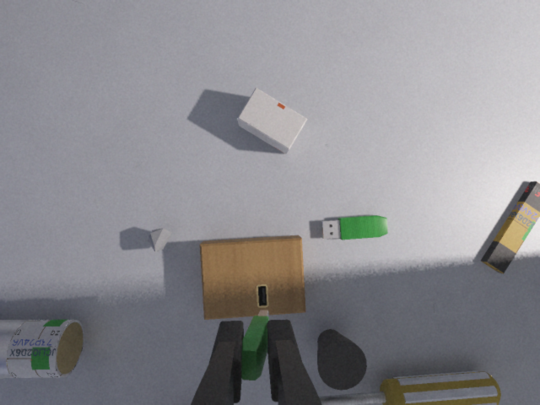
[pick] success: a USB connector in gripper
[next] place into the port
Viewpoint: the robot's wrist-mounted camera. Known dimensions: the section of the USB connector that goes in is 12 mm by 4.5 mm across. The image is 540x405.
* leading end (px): [264, 321]
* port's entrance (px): [262, 296]
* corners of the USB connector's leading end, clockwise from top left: [259, 309], [268, 310], [269, 334], [260, 333]
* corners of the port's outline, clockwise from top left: [257, 286], [265, 285], [267, 305], [259, 306]
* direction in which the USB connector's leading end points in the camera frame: [0.11, -0.01, 0.99]
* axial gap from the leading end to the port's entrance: 45.0 mm
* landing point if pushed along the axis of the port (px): [262, 295]
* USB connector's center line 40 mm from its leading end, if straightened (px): [267, 360]
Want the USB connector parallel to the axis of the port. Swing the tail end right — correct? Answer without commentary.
yes
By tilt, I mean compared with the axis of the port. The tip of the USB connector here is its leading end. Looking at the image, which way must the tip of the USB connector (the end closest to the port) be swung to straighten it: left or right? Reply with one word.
left
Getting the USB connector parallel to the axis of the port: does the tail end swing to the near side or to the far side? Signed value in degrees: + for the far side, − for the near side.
1
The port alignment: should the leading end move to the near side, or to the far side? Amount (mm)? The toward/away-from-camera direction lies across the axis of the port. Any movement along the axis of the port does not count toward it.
far side, 0.3 mm
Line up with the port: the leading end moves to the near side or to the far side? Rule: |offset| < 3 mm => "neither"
neither
